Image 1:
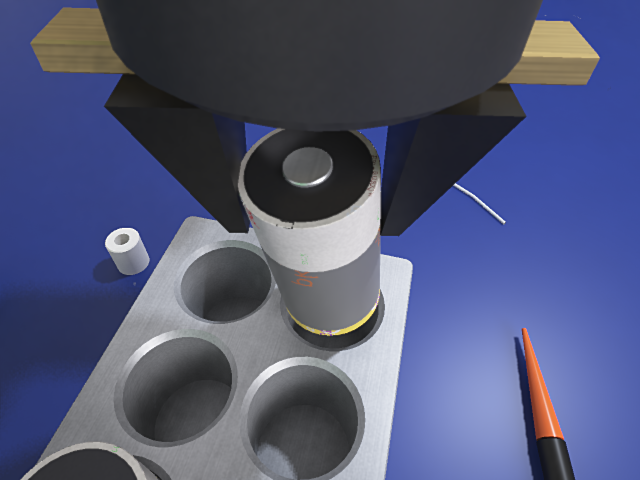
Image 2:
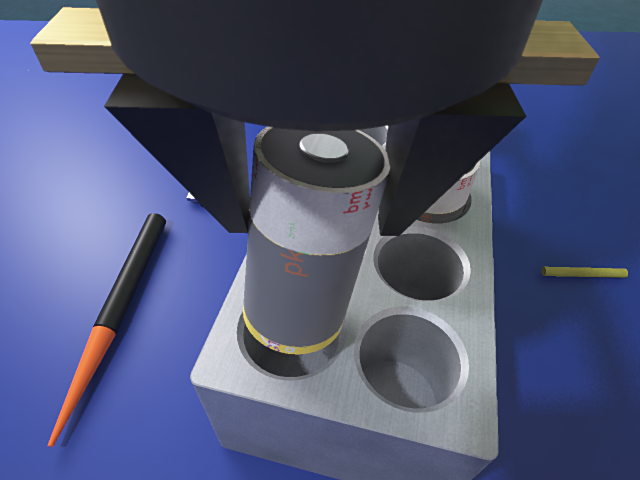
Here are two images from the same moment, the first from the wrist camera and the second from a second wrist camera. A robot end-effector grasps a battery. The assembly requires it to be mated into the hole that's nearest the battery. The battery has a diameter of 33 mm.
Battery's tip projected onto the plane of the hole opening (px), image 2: [294, 326]
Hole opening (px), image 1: [332, 302]

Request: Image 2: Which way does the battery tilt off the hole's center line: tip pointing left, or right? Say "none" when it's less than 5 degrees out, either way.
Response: Left

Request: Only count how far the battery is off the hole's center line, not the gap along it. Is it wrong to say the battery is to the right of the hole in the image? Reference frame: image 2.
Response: No

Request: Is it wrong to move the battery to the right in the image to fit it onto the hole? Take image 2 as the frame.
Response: Yes

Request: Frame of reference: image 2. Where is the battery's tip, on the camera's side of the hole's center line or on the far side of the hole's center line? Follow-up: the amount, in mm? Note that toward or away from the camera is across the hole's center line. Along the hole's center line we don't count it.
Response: Far side, 0.6 mm
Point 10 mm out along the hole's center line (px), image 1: [333, 287]
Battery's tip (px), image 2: [293, 311]
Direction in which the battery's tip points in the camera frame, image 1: [0.11, 0.55, 0.83]
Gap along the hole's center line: 9.3 mm
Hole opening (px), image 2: [292, 327]

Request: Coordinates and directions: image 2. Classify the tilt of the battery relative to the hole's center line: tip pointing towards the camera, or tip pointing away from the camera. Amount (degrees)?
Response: Towards, 6 degrees

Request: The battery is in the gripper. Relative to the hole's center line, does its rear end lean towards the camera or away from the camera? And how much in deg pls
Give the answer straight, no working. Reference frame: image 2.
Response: Away, 6 degrees
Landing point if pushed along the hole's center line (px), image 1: [330, 304]
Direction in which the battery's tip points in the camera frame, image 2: [-0.16, 0.74, 0.65]
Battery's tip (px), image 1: [331, 289]
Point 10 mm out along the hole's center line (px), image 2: [291, 312]
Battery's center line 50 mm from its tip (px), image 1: [313, 198]

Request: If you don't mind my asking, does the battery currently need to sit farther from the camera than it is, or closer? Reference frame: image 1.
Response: farther

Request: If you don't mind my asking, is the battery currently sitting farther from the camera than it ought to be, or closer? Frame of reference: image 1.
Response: closer

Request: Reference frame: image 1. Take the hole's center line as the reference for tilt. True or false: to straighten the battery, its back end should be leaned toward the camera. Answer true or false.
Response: false

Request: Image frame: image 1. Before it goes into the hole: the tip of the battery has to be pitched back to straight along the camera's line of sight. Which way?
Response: Toward the lens
